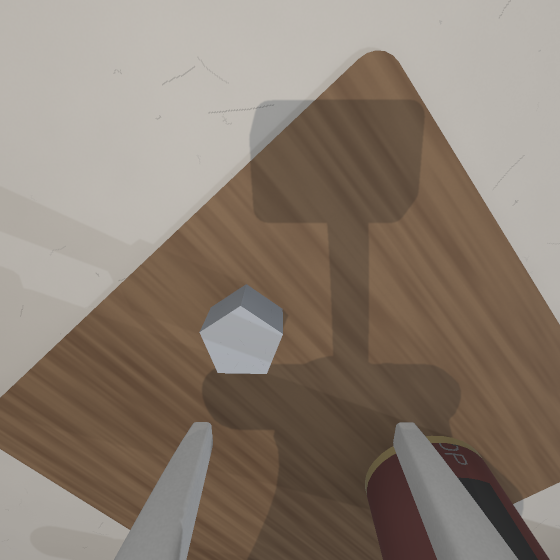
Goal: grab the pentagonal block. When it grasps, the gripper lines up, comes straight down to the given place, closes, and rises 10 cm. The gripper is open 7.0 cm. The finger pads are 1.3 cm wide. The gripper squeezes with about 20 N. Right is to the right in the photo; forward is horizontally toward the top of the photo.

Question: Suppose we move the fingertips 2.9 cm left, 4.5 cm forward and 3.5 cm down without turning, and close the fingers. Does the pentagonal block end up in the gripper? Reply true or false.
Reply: false

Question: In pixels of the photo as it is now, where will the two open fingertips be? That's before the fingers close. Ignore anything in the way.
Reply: [152, 289] and [313, 289]

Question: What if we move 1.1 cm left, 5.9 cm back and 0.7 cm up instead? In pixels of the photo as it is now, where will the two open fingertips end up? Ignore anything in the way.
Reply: [195, 549] and [357, 550]

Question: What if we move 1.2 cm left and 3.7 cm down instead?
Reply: [202, 371] and [345, 372]

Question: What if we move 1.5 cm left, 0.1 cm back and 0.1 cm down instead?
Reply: [173, 433] and [353, 434]
